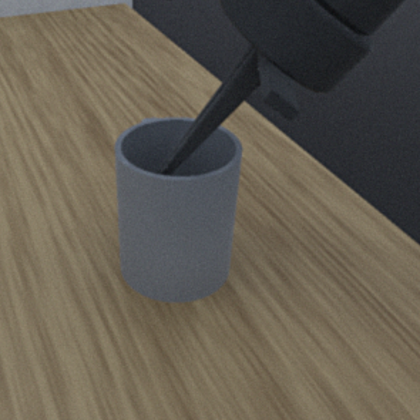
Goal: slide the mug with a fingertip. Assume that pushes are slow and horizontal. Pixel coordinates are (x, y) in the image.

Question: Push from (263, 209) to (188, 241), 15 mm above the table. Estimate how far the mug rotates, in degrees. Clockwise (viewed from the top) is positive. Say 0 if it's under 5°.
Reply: 14
